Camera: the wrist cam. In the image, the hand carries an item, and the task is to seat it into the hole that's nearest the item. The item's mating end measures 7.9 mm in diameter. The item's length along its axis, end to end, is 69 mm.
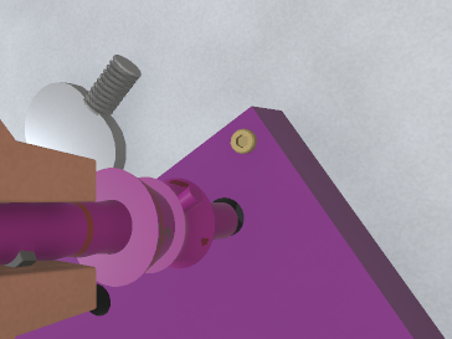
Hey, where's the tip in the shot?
[222, 220]
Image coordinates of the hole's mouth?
[224, 217]
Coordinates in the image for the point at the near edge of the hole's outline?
[243, 212]
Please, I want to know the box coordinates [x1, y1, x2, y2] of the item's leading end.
[206, 202, 238, 238]
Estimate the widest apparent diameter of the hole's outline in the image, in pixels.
40 px
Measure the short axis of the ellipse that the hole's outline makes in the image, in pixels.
37 px
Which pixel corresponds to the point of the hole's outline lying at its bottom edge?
[229, 236]
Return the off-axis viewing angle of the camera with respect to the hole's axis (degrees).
24°
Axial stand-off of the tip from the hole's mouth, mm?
7.1 mm
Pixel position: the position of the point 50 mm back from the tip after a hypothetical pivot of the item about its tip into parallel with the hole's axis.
[80, 253]
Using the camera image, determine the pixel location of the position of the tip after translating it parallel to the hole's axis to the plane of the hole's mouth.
[235, 217]
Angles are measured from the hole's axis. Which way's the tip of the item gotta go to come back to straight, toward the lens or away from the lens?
Away
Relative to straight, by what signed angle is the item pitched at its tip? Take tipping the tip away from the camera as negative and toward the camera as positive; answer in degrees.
+6°
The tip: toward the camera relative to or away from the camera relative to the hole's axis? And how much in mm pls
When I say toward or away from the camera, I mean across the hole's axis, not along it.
toward, 2.4 mm
